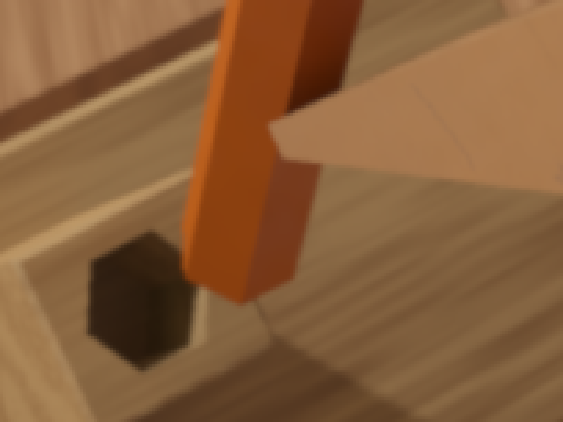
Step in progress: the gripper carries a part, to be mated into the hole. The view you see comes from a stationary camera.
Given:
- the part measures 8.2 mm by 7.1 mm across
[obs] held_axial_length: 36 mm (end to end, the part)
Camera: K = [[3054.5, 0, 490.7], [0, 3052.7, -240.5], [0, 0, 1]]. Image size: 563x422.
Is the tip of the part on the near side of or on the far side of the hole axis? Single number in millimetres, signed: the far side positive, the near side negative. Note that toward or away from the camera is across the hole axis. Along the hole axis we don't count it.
4.8
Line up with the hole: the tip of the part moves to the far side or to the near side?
near side
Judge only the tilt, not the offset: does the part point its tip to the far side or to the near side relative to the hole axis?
far side
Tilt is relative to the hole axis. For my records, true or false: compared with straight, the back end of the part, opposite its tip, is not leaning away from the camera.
True
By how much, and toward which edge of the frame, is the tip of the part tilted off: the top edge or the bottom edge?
28° toward the bottom edge
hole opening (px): (147, 301)
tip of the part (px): (237, 254)
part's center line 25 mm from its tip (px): (288, 24)
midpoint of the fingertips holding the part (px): (266, 14)
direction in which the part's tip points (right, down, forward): [-0.18, 0.66, 0.73]
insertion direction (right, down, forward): [-0.43, 0.26, 0.86]
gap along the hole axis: 5.4 mm
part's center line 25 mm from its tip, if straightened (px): (393, 202)
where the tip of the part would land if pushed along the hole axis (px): (207, 264)
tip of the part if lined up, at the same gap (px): (176, 292)
